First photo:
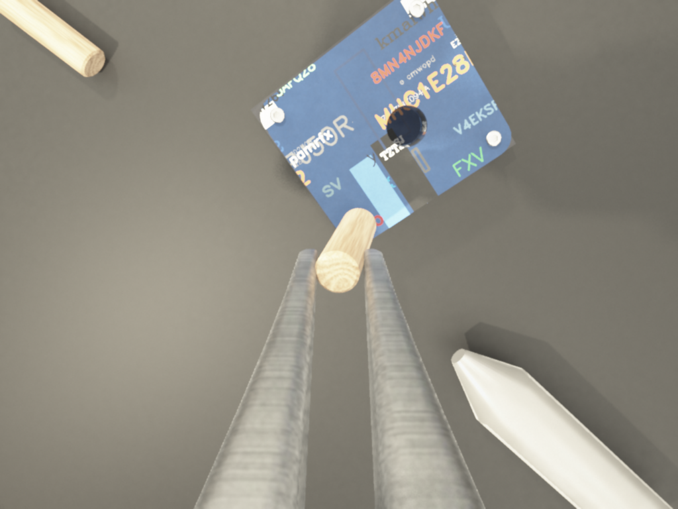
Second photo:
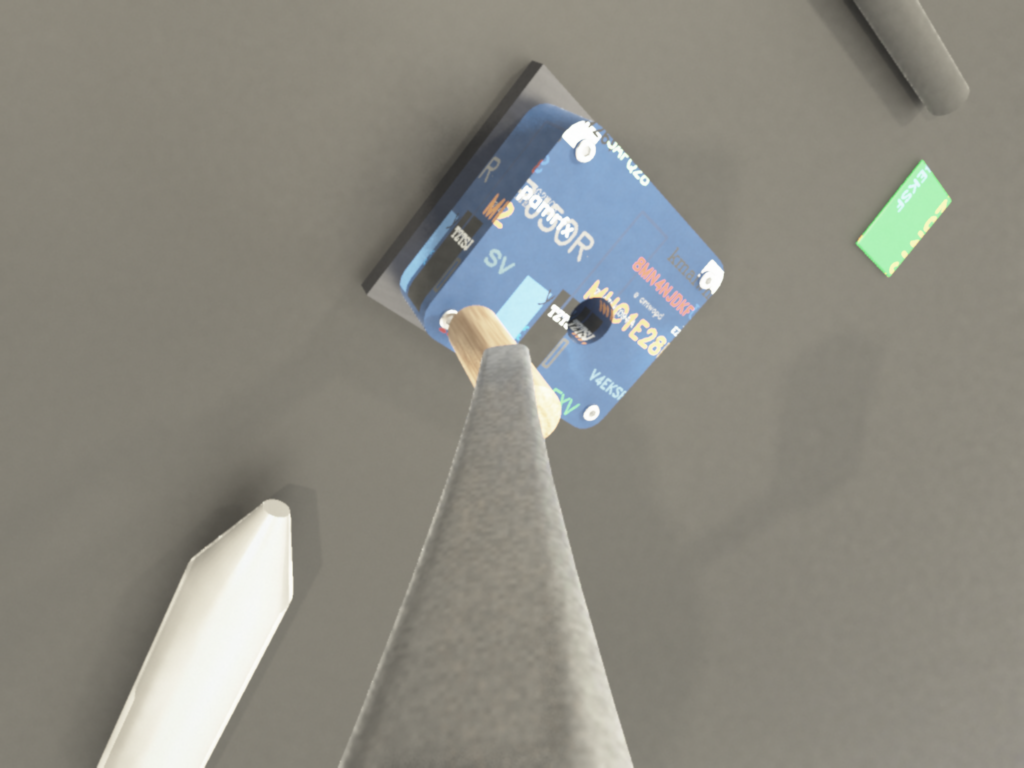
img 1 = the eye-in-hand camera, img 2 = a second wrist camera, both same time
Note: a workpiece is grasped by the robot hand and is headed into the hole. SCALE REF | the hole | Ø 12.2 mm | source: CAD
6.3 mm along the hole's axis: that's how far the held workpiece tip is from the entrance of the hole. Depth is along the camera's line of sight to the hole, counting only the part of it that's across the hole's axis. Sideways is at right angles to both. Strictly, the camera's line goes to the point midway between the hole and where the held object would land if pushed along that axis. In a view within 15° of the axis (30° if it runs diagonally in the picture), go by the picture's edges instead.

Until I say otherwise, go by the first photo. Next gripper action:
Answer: Tilt the workpiece's tail end 7° right and 5° up in the image, pivoting on its leading end. Move the workpiece 13.8 mm right and 28.8 mm up in the image. Then slide it straight in.
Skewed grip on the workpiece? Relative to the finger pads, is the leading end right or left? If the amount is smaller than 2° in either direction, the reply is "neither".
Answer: right
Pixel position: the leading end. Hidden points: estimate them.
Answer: (359, 224)
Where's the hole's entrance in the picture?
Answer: (406, 126)
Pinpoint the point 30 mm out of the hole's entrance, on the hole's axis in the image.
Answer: (418, 126)
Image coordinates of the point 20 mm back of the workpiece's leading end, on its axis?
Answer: (348, 247)
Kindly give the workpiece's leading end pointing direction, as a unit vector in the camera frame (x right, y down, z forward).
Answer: [0.18, -0.37, 0.91]
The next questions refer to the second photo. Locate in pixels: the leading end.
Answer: (473, 329)
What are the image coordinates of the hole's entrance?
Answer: (590, 321)
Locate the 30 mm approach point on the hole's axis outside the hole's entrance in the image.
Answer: (665, 388)
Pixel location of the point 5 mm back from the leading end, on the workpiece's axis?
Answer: (479, 338)
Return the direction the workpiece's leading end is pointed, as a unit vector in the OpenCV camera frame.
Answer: [-0.28, -0.44, 0.85]
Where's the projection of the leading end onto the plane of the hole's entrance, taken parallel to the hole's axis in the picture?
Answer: (462, 315)
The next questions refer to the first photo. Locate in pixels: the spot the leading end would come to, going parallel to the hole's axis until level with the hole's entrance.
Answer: (359, 220)
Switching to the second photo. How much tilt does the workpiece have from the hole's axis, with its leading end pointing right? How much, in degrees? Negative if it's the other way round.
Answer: 1
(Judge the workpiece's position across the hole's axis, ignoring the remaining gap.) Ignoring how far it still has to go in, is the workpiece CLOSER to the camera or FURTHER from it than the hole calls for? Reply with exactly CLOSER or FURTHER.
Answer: CLOSER
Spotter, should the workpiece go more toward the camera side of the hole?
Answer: No
